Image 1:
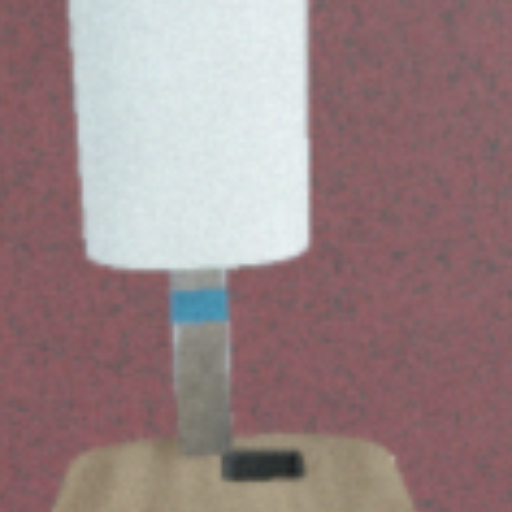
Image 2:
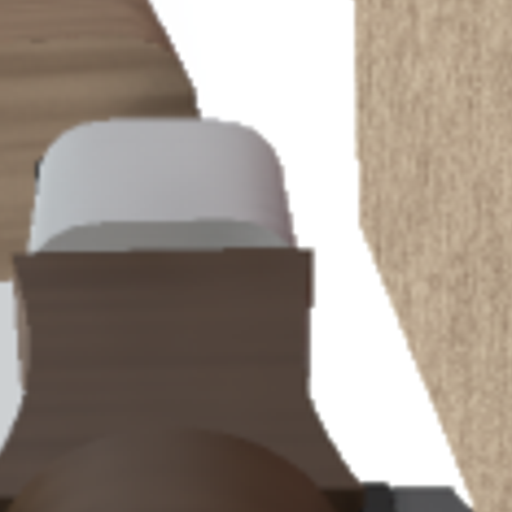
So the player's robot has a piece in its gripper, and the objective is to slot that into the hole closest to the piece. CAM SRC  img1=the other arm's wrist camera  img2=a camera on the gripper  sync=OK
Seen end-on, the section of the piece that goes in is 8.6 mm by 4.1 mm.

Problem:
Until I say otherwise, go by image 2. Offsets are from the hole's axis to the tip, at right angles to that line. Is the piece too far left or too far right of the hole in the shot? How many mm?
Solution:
Right, 8 mm
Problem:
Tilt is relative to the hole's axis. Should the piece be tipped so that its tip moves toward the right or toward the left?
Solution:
Its tip should move toward the left.
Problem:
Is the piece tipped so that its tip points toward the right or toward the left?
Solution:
Its tip points toward the right.
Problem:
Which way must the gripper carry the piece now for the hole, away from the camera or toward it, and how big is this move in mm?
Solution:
Away from the camera, 2 mm.
